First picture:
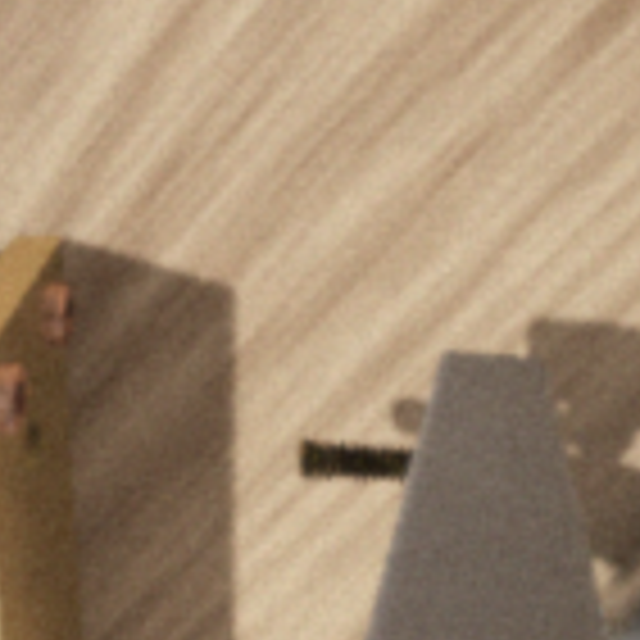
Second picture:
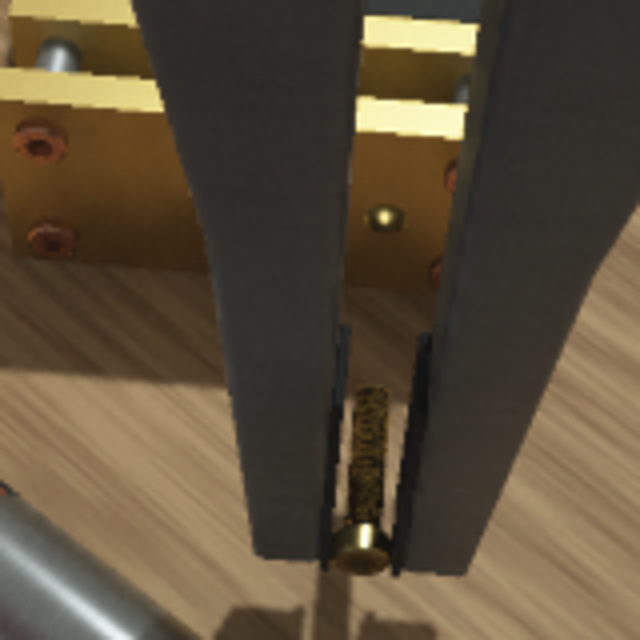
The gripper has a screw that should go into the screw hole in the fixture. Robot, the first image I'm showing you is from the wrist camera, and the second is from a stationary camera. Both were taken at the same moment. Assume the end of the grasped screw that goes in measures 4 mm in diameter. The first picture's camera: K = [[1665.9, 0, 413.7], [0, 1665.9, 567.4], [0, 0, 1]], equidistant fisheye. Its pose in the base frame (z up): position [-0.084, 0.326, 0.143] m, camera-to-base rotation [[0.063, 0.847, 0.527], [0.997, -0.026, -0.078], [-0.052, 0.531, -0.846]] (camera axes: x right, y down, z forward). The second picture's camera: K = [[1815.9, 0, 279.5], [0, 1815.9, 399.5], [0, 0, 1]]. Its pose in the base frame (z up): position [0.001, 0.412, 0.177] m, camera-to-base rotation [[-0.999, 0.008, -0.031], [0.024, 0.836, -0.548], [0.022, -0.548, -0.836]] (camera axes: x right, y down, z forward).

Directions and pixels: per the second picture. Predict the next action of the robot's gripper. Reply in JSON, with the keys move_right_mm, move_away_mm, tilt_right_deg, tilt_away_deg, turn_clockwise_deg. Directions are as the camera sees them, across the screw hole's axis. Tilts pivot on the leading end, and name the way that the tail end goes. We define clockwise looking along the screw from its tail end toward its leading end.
{"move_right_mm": 0.0, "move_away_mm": 0.4, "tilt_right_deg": 0, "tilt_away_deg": -1, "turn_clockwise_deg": 0}
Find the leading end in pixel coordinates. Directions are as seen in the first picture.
(298, 458)
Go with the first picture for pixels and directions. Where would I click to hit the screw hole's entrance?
(33, 438)
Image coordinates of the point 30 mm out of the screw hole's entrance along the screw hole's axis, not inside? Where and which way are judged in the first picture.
(364, 460)
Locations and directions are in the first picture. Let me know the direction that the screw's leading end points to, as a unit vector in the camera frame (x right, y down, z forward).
[-1.00, -0.06, 0.01]
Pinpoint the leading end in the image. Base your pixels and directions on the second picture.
(372, 392)
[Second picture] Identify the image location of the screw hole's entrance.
(386, 219)
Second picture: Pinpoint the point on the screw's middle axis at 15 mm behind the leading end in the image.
(364, 513)
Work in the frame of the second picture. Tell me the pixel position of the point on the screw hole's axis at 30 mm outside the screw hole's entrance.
(369, 439)
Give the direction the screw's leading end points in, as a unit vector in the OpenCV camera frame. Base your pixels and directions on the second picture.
[0.09, -0.84, 0.54]
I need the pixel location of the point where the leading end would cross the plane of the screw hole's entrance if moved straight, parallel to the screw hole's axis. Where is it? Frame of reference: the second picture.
(386, 217)
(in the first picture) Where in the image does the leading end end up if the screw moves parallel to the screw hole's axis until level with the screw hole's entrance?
(32, 440)
